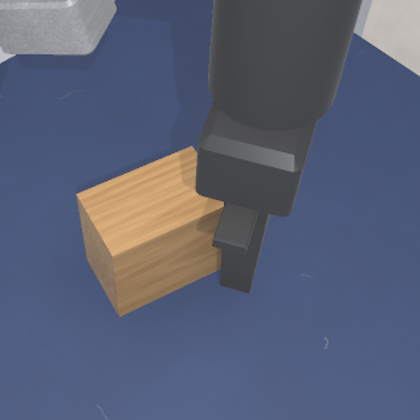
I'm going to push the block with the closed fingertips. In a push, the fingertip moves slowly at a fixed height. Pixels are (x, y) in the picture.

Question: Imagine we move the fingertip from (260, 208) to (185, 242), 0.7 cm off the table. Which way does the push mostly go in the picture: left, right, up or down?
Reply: left

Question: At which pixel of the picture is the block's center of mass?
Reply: (155, 233)

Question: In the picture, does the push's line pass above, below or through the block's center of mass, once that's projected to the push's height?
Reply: Through it

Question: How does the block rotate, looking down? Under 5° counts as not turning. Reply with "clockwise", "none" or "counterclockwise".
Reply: none
